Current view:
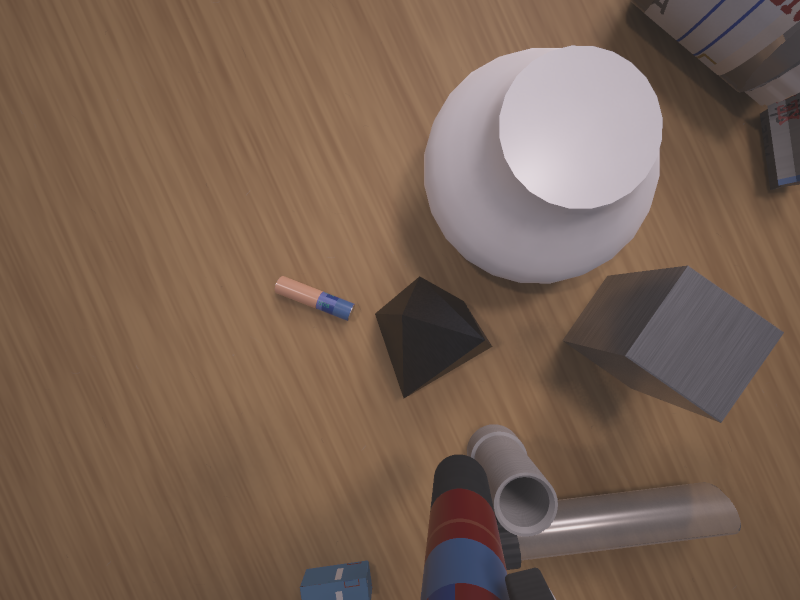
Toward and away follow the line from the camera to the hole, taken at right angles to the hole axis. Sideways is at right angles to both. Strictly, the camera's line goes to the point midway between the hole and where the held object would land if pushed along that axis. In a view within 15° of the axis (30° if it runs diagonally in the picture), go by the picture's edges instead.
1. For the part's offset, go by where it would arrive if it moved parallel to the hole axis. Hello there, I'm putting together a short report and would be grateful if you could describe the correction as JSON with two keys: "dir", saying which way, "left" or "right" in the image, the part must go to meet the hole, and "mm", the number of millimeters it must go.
{"dir": "right", "mm": 20.1}
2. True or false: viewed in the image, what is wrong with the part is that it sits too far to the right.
False
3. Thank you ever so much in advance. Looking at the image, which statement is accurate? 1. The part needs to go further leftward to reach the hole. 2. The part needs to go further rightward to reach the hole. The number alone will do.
2
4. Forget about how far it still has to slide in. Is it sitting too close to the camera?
Yes
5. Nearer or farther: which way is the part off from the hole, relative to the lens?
Nearer
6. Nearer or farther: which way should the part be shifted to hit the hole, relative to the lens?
Farther
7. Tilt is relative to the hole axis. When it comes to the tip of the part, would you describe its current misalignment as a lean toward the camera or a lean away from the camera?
Away
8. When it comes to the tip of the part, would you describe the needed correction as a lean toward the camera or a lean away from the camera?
Toward
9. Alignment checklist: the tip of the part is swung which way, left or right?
right
